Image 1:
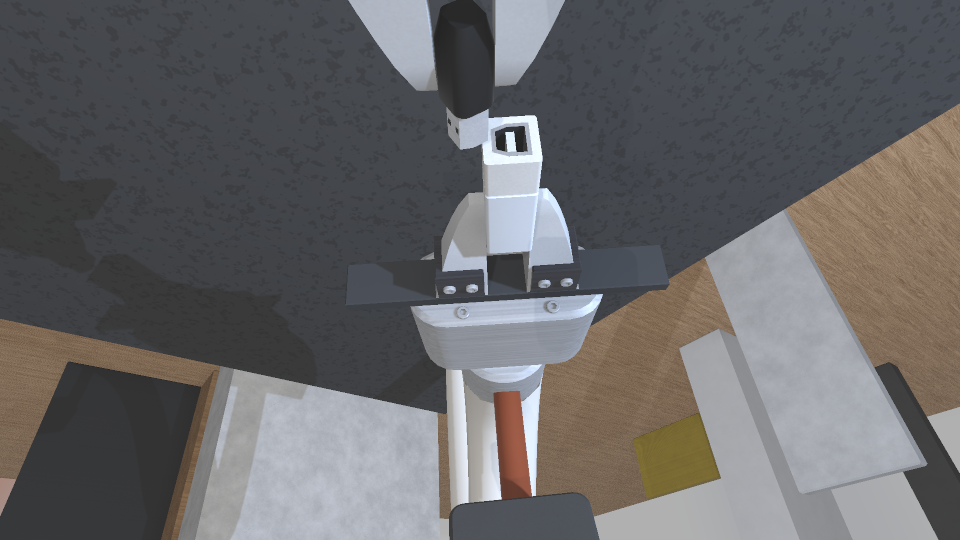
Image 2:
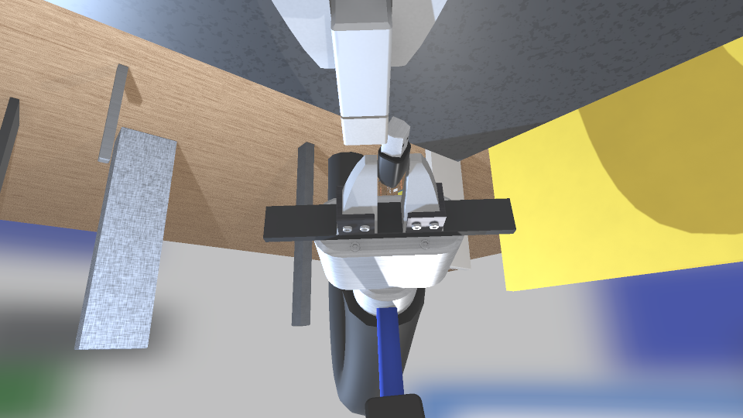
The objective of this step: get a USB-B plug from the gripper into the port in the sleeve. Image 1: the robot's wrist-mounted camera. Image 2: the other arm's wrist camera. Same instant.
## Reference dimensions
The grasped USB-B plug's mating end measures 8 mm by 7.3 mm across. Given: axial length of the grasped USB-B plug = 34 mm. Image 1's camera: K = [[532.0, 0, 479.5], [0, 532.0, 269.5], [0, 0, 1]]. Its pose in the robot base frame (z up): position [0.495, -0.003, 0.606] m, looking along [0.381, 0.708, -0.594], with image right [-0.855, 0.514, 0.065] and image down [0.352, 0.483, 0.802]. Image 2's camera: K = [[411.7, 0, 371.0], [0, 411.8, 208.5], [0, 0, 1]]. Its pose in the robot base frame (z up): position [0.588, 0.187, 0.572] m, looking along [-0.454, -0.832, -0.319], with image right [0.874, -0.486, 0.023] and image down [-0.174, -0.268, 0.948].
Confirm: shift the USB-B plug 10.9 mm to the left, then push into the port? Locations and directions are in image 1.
No. That move goes the wrong way. Roll the USB-B plug 29° clockwise, as seen from its back end. Shift the USB-B plug 10.9 mm to the right. Then guide it straight in.
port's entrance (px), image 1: (510, 139)
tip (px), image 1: (466, 136)
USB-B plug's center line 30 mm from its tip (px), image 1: (463, 30)
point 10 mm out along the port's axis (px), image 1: (511, 110)
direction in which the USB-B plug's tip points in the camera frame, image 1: [0.00, 0.49, 0.87]
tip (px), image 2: (397, 127)
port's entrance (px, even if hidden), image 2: (365, 126)
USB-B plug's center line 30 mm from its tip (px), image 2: (391, 173)
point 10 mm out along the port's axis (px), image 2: (365, 144)
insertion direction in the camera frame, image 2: [-0.01, -0.46, -0.89]
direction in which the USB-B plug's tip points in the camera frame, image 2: [0.02, -0.44, -0.90]
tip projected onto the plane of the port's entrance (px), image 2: (397, 124)
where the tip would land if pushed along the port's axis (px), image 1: (467, 141)
